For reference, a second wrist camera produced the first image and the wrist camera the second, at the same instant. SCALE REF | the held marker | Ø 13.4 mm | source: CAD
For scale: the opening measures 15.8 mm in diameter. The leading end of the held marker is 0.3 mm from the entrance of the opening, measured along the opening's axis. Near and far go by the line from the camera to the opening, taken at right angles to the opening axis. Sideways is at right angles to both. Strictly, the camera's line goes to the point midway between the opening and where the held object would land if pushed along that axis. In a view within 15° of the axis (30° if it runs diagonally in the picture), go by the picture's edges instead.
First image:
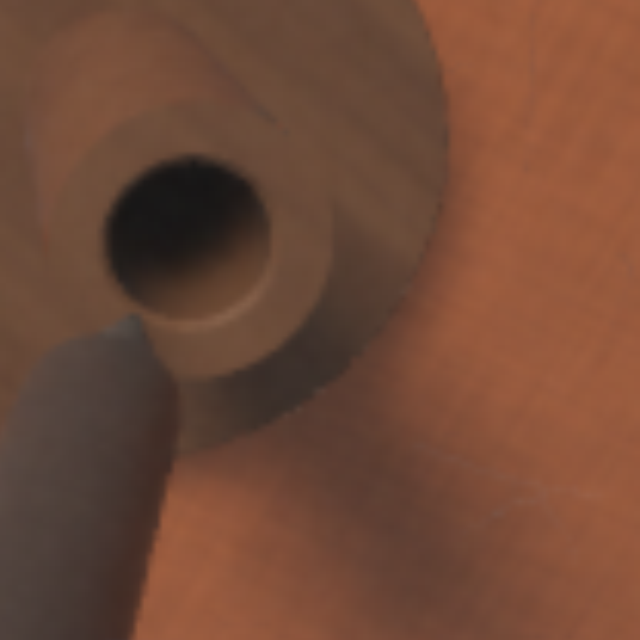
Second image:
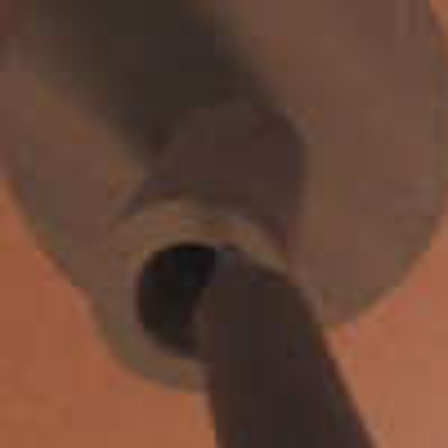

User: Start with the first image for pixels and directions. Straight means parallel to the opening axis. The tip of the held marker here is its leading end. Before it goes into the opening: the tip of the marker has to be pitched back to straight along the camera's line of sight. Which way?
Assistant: Toward the lens

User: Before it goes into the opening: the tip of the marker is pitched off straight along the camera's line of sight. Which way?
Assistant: Away from the lens

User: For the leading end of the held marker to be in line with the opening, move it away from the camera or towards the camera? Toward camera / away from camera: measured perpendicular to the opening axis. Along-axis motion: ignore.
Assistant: towards

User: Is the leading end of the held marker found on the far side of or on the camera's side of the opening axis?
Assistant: far side

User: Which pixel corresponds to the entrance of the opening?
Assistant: (190, 244)

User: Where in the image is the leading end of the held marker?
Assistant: (134, 320)

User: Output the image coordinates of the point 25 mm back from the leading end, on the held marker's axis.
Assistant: (105, 399)

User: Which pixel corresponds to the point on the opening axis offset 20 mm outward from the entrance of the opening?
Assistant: (220, 302)

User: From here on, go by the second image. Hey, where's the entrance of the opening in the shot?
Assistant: (190, 299)

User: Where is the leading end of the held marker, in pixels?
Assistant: (227, 246)

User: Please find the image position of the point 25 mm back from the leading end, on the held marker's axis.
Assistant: (248, 312)

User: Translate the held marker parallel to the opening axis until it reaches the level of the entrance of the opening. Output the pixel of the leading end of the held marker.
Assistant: (227, 245)

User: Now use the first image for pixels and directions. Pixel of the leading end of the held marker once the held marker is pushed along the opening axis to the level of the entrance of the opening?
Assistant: (134, 319)
